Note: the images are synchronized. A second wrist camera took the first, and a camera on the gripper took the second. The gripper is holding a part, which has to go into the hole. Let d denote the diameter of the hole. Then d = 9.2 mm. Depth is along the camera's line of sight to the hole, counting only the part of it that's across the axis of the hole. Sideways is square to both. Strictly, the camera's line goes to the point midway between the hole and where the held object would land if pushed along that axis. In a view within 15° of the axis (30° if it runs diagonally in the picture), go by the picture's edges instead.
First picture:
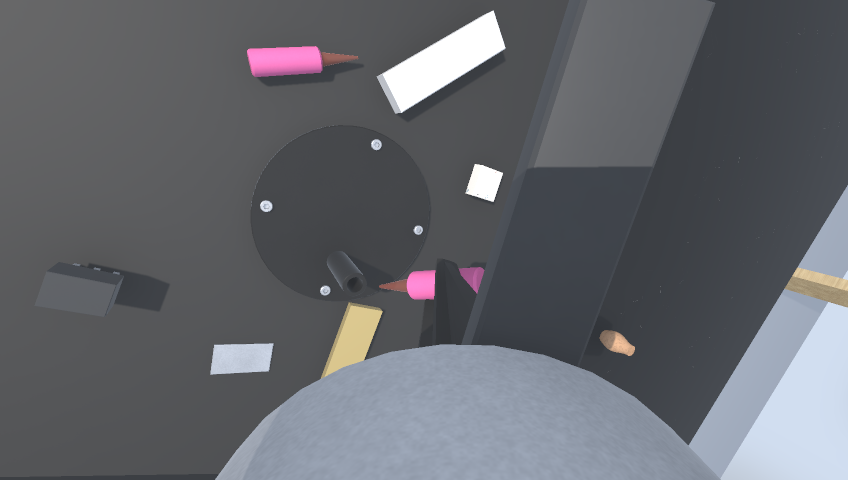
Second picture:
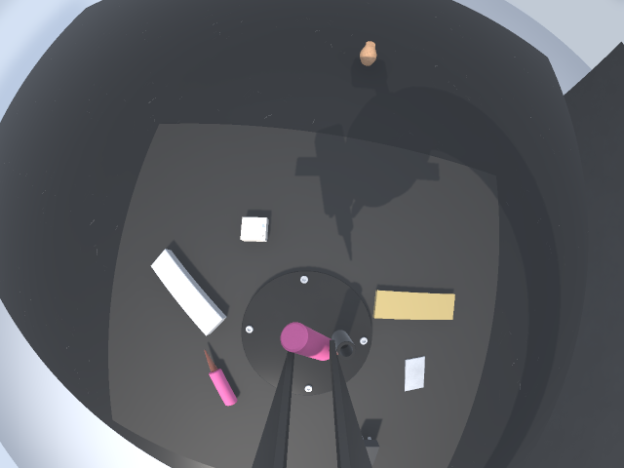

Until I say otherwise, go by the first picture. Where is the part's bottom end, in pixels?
(380, 286)
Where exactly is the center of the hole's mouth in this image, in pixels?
(354, 284)
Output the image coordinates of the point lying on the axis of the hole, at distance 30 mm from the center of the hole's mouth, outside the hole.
(371, 308)
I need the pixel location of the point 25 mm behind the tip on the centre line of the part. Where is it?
(419, 285)
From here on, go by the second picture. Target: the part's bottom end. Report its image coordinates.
(337, 353)
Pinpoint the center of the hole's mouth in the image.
(346, 350)
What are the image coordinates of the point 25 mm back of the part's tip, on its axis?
(322, 348)
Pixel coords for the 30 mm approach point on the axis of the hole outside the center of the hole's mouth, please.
(353, 364)
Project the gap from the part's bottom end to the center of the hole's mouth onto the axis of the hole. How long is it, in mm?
22 mm
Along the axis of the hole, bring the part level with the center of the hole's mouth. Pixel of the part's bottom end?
(334, 344)
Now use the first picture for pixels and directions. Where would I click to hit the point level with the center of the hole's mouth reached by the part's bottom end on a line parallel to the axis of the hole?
(366, 271)
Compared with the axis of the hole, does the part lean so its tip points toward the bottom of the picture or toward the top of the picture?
down
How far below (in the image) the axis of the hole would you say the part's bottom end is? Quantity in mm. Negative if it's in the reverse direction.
-7
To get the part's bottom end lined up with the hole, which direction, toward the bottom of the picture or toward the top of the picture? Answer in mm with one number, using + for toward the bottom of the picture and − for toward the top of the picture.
7
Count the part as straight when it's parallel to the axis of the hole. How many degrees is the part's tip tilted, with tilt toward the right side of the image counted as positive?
-29°
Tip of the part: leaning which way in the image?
Left
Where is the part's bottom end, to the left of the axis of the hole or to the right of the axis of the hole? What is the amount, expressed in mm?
7 mm right
